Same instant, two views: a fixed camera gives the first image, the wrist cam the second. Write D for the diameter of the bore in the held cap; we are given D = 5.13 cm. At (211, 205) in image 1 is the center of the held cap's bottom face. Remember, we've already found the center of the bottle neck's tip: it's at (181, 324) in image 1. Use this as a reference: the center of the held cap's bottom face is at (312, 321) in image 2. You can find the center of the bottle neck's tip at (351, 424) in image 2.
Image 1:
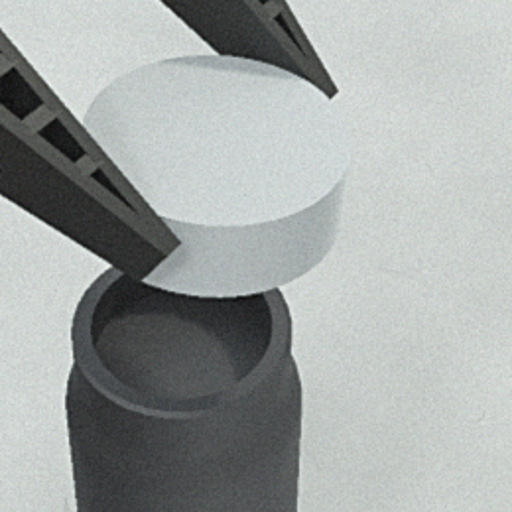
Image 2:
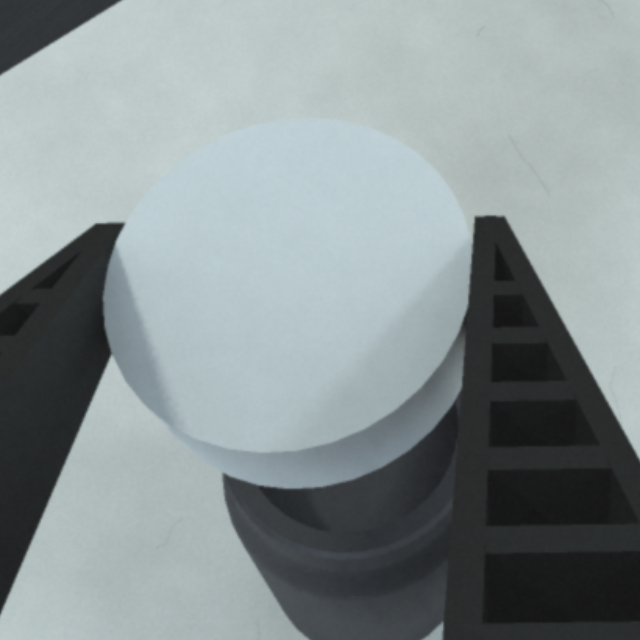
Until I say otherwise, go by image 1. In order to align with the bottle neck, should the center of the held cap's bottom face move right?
No
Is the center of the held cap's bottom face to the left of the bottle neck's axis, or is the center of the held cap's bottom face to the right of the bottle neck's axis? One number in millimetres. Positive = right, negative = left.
7.0
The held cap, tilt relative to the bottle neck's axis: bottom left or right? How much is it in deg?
3.6 degrees left
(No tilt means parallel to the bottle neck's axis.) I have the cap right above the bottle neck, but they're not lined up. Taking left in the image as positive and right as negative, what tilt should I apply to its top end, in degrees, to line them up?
3.6°
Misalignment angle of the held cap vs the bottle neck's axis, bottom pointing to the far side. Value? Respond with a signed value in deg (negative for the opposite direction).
-5.0
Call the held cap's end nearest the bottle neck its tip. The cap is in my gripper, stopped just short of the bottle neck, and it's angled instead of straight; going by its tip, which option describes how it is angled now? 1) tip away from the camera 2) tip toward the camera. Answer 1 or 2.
2
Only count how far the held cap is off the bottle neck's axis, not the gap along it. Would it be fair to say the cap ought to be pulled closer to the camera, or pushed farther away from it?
pulled
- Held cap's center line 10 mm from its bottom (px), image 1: (214, 168)
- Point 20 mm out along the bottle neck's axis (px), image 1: (179, 264)
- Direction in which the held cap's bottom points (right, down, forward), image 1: [-0.07, 0.80, 0.60]
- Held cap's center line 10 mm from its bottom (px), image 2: (300, 296)
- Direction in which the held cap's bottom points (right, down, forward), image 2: [0.03, 0.49, 0.87]
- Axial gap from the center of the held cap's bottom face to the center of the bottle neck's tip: 37.2 mm
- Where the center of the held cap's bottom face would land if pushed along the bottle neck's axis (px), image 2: (327, 398)
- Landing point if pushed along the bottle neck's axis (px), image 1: (212, 320)
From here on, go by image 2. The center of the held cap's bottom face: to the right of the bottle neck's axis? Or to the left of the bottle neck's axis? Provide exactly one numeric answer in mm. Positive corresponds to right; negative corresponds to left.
-3.6
